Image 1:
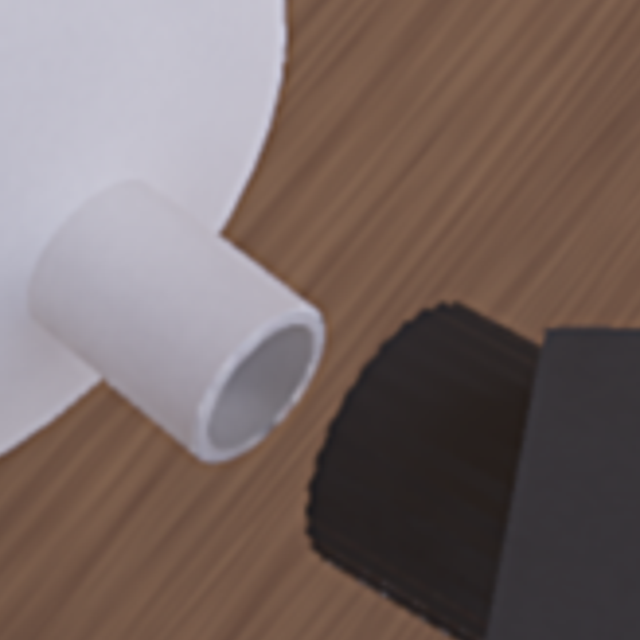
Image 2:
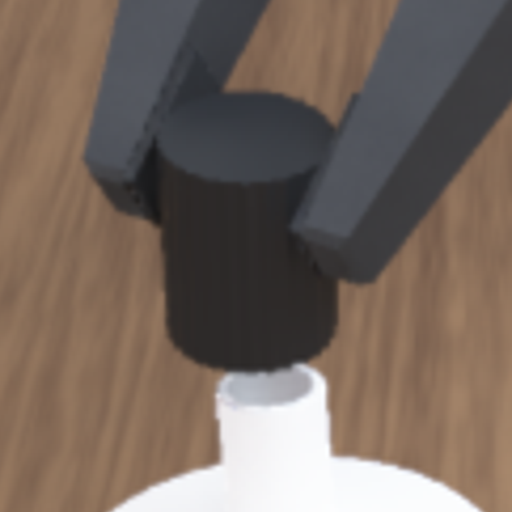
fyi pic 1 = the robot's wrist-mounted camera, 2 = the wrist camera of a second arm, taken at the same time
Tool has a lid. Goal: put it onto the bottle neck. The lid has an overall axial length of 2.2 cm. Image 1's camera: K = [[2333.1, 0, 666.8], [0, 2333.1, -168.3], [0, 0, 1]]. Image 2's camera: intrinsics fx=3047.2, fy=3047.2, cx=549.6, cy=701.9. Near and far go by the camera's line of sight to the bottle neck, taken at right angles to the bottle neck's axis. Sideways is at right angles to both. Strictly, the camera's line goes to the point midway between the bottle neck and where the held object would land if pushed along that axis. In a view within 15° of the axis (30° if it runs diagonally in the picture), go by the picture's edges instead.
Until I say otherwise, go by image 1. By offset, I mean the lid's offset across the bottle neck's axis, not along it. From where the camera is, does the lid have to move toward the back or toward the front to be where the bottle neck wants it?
front
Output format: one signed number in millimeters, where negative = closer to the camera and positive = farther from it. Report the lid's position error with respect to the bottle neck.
1
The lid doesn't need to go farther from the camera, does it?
No, it doesn't.
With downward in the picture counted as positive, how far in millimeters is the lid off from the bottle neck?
-3 mm
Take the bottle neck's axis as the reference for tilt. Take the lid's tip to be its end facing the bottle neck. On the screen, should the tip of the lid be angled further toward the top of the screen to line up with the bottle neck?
Yes
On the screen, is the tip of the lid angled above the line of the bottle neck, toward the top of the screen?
No
